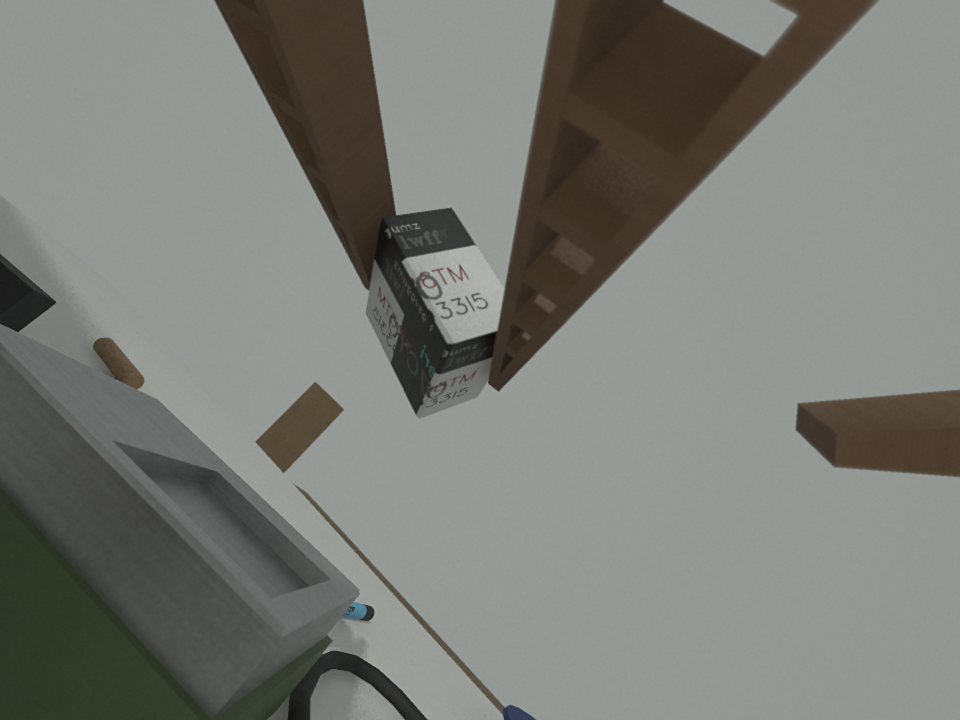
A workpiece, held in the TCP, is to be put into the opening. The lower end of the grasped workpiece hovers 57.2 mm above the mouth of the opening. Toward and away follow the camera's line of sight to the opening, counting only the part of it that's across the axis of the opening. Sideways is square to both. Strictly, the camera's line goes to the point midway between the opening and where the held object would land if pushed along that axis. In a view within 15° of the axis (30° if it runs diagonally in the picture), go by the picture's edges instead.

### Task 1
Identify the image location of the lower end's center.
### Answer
x=399, y=325
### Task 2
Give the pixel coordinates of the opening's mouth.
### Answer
x=238, y=520
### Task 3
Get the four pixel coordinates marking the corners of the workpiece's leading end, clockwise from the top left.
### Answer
x=380, y=222, x=447, y=343, x=416, y=415, x=365, y=313
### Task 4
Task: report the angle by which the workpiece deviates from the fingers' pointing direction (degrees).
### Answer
108°
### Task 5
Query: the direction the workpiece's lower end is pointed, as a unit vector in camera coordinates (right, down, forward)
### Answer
[-0.83, 0.27, -0.48]
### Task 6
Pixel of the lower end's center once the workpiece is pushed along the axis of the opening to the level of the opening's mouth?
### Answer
x=222, y=507
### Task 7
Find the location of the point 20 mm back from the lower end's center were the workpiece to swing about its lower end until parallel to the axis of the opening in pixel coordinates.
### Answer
x=449, y=273
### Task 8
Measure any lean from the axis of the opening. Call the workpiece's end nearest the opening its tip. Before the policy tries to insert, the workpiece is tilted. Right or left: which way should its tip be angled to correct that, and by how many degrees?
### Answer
Right, 29 degrees
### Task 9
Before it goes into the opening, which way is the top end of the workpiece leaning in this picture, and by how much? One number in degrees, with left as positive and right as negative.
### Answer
-29°
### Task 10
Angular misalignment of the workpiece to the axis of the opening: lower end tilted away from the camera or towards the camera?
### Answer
Towards
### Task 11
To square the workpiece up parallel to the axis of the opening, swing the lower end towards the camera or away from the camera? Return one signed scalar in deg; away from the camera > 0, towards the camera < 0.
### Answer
+10
